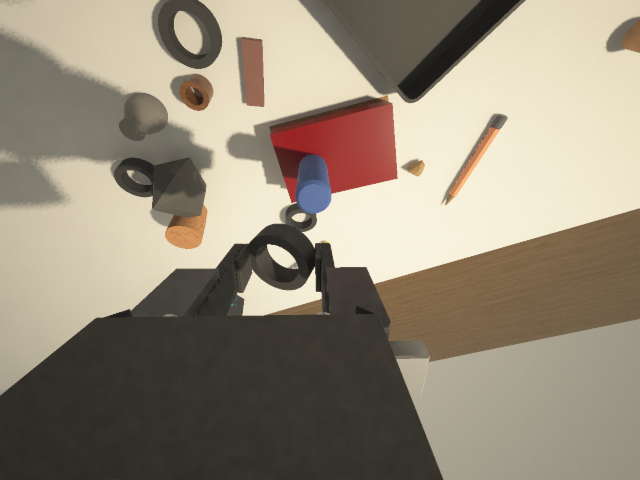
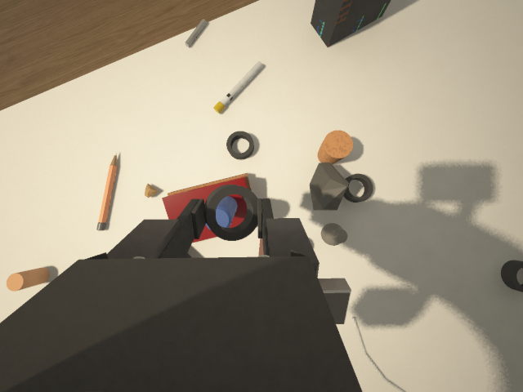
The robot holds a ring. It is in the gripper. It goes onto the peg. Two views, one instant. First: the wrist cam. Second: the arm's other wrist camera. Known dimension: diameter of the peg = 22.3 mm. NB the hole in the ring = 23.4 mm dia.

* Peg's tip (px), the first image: (313,198)
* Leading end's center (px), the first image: (286,251)
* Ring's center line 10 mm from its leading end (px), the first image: (278,262)
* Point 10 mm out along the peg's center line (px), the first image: (313,205)
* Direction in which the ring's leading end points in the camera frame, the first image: [0.34, -0.53, 0.78]
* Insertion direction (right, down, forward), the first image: [-0.03, -0.54, 0.84]
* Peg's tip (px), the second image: (217,220)
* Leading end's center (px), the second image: (230,210)
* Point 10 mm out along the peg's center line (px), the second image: (215,223)
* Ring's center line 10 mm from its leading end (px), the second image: (234,213)
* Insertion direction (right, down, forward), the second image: [-0.03, -0.15, 0.99]
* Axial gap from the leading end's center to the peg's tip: 33.4 mm
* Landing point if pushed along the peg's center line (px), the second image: (234,201)
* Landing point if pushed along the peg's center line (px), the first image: (291,220)
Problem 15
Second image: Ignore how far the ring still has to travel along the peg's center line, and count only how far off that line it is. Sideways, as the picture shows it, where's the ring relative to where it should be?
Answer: Too far right
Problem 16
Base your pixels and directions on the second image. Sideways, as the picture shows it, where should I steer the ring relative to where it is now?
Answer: Further left
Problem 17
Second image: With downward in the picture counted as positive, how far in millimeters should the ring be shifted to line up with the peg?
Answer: +15.3 mm
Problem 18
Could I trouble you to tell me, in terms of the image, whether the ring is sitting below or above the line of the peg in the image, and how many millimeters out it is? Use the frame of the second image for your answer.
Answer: Above, 15.3 mm
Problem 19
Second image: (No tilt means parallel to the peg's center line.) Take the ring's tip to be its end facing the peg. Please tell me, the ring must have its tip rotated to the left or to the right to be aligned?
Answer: To the right.
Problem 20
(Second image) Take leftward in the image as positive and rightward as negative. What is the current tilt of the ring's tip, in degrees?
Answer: 21°
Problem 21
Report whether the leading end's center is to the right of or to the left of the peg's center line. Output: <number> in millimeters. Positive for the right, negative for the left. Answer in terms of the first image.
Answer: -13.0
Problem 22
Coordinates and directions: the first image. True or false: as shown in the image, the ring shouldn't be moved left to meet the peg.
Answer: True
